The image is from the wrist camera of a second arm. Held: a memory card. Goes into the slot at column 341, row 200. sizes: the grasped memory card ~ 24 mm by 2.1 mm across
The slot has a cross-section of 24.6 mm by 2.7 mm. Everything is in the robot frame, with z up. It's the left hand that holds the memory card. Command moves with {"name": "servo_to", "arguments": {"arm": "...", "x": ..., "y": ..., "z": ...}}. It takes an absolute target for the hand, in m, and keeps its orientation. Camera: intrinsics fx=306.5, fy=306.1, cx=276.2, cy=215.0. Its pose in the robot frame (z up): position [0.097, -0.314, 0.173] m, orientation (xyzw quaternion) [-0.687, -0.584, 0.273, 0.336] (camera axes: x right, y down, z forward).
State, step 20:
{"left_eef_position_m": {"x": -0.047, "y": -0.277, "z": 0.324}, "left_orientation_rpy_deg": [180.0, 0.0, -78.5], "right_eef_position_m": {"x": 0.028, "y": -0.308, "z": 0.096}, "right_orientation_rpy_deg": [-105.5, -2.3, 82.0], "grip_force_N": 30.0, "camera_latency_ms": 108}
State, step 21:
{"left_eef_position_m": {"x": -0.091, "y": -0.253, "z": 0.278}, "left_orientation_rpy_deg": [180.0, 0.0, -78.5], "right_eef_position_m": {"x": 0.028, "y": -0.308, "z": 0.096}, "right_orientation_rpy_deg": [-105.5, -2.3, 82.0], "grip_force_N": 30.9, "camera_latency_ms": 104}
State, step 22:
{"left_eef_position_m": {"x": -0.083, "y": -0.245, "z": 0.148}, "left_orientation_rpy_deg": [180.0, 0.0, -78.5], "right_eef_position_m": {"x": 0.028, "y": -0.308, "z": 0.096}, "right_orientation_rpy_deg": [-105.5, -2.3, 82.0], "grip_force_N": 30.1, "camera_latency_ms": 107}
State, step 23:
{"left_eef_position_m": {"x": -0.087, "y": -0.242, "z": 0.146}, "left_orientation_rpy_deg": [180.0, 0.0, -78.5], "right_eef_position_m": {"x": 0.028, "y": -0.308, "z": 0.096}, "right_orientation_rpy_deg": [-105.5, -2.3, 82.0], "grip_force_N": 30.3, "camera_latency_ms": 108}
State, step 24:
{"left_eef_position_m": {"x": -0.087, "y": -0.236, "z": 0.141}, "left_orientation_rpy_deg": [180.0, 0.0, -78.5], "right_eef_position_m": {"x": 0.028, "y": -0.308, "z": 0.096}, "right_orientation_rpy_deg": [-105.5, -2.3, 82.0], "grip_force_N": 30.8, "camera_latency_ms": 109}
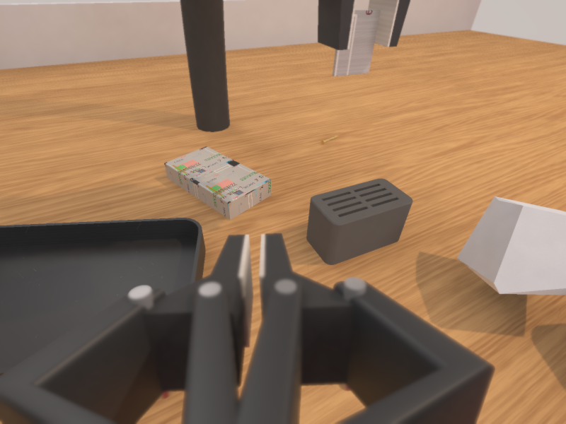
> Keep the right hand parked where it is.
{"name": "servo_to", "arguments": {"arm": "right", "x": 0.028, "y": -0.308, "z": 0.096}}
